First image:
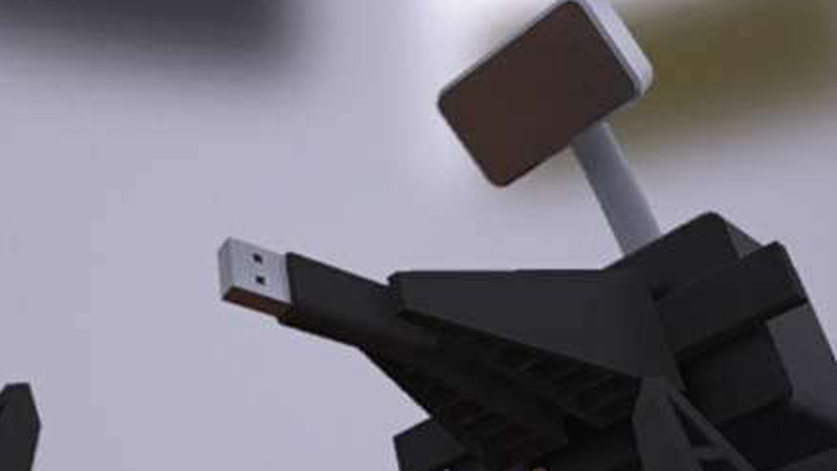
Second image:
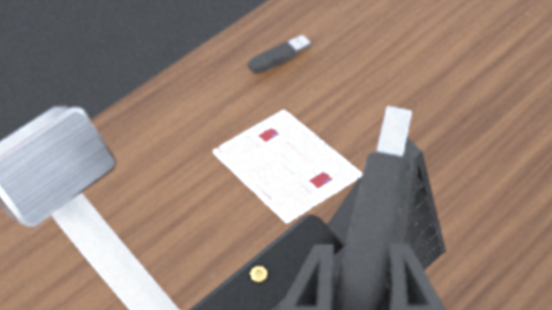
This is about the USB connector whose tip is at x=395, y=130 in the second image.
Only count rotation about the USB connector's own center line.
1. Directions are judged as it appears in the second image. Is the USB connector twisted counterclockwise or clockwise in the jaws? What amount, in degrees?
7° clockwise
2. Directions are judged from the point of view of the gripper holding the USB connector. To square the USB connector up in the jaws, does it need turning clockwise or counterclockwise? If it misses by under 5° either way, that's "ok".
counterclockwise
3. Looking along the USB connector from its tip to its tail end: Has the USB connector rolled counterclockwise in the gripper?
yes
